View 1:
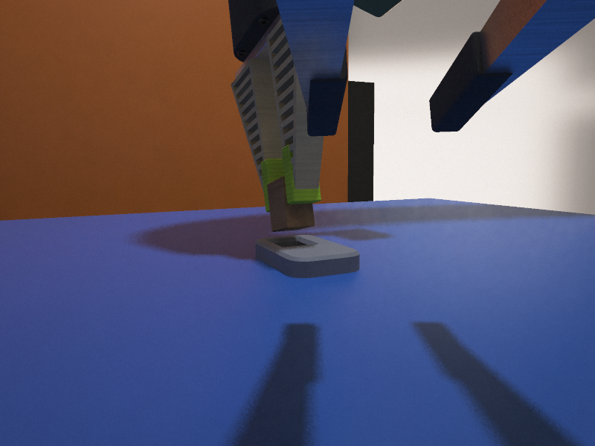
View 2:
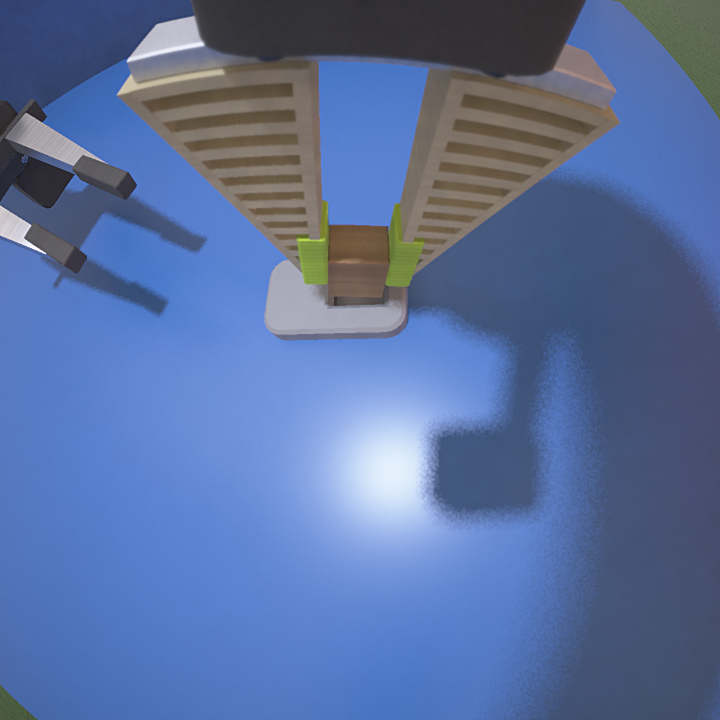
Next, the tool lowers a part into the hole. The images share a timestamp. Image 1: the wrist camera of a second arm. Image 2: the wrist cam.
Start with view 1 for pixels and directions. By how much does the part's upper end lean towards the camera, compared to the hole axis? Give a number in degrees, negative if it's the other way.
-12
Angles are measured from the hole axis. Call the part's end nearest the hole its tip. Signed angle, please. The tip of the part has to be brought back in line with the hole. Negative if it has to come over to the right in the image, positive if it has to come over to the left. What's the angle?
5°
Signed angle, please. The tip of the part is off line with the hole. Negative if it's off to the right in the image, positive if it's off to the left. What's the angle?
-5°
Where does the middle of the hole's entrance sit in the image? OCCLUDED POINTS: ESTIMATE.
[291, 241]
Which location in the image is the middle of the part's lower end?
[293, 229]
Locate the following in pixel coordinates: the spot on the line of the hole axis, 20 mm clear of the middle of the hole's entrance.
[291, 203]
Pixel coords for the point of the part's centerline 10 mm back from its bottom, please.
[290, 210]
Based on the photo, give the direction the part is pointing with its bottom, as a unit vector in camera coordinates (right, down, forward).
[0.11, 0.99, -0.07]
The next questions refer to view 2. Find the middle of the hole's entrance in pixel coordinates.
[358, 285]
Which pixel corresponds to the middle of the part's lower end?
[355, 279]
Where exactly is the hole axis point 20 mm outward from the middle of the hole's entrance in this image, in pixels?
[348, 259]
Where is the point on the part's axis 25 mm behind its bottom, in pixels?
[358, 244]
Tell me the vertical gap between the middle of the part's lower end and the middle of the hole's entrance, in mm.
6.5 mm
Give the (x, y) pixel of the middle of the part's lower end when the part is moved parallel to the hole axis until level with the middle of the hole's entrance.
[358, 287]
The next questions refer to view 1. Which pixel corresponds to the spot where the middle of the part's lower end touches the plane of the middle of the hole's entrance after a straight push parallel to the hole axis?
[293, 241]
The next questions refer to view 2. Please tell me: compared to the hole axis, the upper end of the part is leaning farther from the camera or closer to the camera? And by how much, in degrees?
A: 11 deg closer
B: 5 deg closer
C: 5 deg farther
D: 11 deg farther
B
